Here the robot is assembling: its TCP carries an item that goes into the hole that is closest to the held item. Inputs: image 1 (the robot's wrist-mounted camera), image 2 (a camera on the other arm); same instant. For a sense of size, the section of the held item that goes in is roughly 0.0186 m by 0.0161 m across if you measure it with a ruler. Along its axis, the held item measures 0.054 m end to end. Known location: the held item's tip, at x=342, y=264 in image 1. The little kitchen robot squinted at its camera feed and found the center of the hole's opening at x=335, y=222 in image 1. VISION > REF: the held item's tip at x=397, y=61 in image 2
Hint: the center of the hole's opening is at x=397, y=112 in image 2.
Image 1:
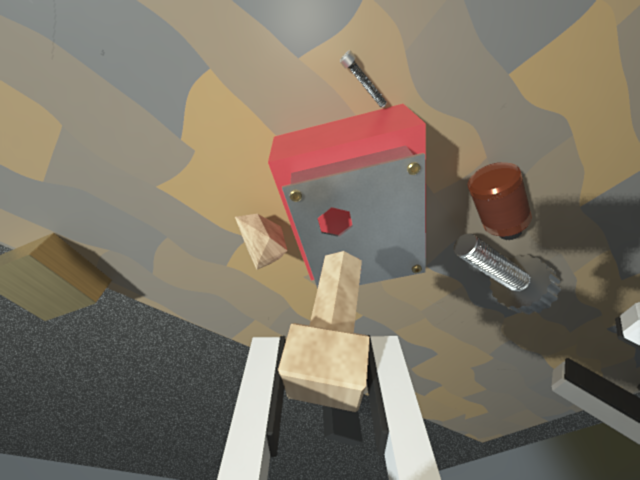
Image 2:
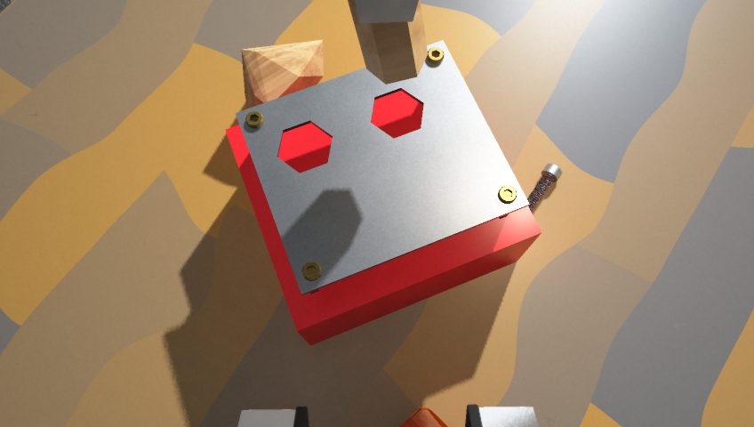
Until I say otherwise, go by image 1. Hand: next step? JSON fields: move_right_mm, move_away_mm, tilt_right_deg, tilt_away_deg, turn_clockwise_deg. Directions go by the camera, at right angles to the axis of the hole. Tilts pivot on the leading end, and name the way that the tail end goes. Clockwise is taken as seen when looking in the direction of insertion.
{"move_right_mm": -0.5, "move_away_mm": -1.1, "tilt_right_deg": 14, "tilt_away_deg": -6, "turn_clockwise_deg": -13}
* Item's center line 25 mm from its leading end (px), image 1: x=334, y=314
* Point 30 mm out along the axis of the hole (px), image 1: x=341, y=260
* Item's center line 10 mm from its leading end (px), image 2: x=391, y=35
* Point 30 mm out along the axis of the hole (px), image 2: x=400, y=62
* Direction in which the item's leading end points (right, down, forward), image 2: [0.18, 0.51, 0.84]
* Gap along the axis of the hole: 31.8 mm
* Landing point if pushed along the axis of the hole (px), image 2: x=394, y=114
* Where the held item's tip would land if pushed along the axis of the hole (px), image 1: x=336, y=224
